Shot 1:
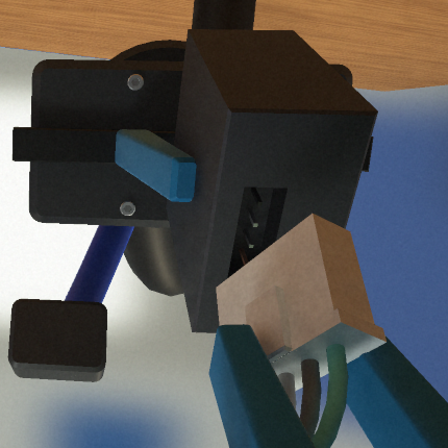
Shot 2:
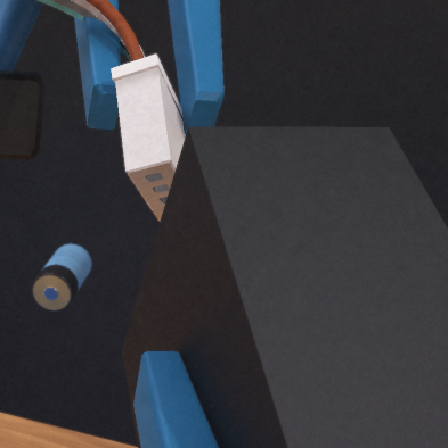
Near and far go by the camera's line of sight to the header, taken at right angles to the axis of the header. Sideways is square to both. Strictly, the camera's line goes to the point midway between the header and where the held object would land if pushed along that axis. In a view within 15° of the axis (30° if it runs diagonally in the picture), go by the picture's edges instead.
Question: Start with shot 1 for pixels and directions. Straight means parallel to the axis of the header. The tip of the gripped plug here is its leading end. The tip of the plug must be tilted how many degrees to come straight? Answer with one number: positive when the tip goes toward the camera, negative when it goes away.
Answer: -16°

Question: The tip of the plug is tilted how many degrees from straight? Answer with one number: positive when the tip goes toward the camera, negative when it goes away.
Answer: +16°

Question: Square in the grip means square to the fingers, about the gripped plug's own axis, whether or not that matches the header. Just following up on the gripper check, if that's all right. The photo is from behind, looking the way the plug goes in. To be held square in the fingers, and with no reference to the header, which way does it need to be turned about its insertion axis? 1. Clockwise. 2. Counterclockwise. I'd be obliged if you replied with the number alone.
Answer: 2

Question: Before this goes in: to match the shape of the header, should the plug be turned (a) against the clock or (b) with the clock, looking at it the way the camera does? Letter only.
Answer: a

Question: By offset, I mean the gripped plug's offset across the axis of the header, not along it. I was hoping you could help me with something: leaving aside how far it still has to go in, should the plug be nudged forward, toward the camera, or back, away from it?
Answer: back

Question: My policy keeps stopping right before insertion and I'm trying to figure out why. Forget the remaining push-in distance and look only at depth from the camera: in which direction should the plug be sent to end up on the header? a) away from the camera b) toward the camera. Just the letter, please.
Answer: a

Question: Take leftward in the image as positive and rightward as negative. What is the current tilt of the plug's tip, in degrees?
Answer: -10°

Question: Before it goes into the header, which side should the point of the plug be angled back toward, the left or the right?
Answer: It should be angled back toward the left.
